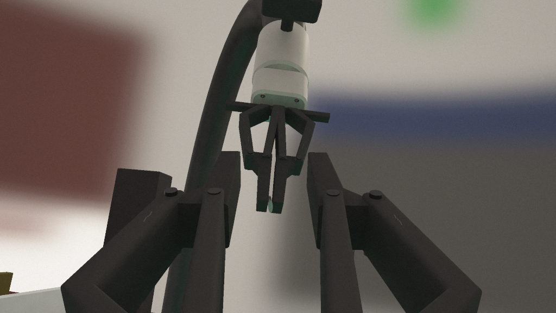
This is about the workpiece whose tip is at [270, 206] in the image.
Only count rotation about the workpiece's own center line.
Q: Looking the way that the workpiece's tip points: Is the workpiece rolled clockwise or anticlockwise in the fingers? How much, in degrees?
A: Clockwise, 7°
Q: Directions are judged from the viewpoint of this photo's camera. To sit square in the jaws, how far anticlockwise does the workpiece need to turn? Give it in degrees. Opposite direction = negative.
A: -7
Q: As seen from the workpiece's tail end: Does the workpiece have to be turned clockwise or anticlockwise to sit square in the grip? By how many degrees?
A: Anticlockwise, 7°
